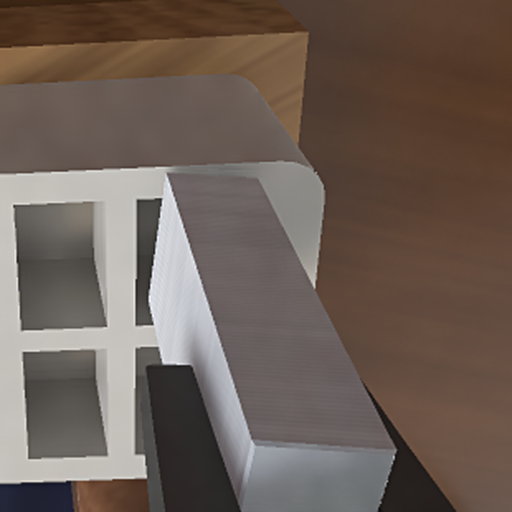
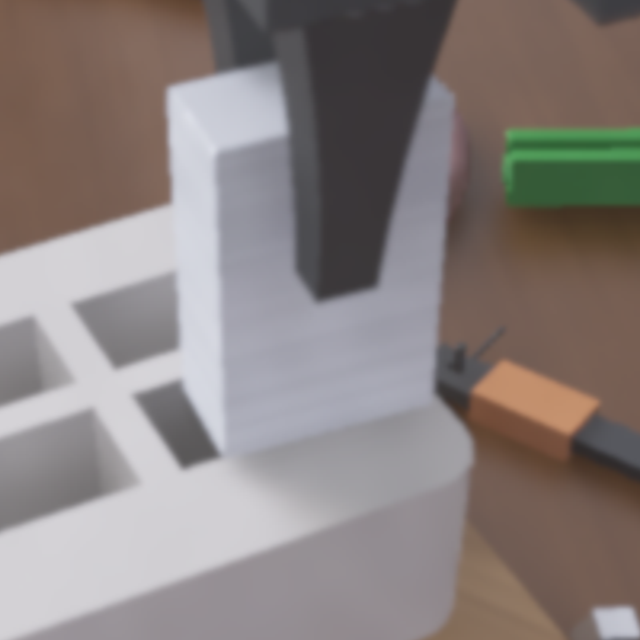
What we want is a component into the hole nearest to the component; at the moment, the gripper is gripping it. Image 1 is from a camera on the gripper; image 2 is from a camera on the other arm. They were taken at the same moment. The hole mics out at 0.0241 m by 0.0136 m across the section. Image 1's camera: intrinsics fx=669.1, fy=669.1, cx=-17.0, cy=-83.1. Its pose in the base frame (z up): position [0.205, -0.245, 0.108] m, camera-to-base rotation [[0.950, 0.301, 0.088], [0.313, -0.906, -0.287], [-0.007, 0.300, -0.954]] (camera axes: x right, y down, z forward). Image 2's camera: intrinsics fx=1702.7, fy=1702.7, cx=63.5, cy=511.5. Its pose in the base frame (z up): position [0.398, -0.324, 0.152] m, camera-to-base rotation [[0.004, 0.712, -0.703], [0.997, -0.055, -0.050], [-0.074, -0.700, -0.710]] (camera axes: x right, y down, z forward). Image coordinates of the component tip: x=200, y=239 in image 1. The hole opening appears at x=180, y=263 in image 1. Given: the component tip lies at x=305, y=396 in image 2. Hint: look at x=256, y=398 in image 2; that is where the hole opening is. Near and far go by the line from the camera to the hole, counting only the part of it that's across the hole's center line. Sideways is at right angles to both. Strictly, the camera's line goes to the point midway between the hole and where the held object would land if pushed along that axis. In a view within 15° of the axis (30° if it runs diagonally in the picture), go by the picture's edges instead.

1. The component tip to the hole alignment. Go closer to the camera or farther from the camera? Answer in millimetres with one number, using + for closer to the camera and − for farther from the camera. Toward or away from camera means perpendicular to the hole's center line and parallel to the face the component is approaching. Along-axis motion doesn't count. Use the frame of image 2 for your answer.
-0.2
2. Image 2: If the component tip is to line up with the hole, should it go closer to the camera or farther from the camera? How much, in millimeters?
farther, 0.2 mm
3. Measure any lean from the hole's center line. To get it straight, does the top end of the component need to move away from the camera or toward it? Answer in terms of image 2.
Toward
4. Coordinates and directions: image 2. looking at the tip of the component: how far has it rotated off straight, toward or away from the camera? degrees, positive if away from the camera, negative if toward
-2.0°
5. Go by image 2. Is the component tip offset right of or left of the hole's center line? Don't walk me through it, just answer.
right
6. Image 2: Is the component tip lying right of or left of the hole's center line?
right
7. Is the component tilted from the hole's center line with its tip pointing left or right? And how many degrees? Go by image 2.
right, 1.2 degrees
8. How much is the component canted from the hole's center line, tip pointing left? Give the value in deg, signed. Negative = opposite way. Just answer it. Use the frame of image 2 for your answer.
-1.2
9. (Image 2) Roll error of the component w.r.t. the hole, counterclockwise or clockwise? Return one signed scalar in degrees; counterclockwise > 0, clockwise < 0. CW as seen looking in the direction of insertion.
-5.4
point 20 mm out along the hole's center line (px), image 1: x=225, y=391
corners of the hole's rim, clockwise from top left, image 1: x=136, y=199, x=230, y=195, x=222, y=322, x=135, y=326
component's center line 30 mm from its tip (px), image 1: x=274, y=454
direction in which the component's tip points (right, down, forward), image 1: [0.05, -0.30, 0.95]
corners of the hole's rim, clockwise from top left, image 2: x=130, y=394, x=324, y=330, x=384, y=402, x=181, y=471
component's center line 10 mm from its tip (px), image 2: x=306, y=323
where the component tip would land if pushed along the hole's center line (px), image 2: x=305, y=399
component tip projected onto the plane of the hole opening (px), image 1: x=199, y=237
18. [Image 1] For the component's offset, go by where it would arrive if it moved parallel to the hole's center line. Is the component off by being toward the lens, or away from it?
Toward the lens, 3.6 mm.
